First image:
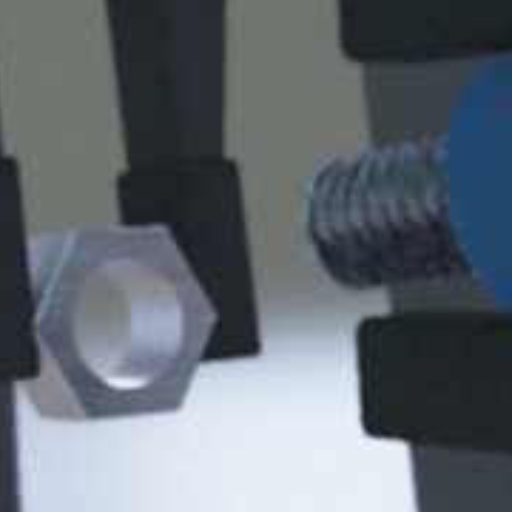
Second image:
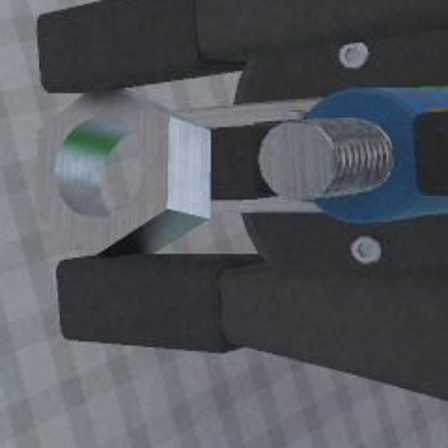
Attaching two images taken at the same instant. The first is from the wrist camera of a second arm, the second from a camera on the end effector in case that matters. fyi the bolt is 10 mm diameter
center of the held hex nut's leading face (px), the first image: [128, 322]
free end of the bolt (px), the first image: [343, 226]
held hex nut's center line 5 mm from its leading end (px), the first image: [99, 323]
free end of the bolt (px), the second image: [295, 160]
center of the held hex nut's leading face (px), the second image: [142, 178]
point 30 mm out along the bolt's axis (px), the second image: [144, 171]
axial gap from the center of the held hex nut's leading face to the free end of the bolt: 23.8 mm
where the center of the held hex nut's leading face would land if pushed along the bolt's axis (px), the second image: [259, 169]
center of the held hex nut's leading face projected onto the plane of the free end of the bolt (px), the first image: [345, 289]
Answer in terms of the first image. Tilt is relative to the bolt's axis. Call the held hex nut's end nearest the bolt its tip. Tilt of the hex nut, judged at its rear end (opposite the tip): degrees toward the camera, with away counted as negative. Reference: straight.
-11.3°
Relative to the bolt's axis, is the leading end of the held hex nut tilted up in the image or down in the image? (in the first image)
down
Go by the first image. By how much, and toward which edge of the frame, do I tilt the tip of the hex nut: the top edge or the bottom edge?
3.1° toward the top edge
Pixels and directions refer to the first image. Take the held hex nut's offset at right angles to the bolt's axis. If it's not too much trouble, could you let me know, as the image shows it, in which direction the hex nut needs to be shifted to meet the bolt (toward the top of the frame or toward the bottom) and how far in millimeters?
Toward the top of the frame, 4.6 mm
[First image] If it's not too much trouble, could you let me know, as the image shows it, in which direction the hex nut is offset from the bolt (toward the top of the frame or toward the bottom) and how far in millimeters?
Toward the bottom of the frame, 4.6 mm
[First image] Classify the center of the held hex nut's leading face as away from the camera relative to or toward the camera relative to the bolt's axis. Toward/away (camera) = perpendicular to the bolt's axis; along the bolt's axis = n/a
toward
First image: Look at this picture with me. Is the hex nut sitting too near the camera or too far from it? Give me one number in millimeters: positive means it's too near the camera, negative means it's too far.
+1.2 mm
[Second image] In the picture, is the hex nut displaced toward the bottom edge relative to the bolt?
Yes
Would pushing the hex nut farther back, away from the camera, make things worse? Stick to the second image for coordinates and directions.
Yes
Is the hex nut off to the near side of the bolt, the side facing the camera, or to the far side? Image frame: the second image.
far
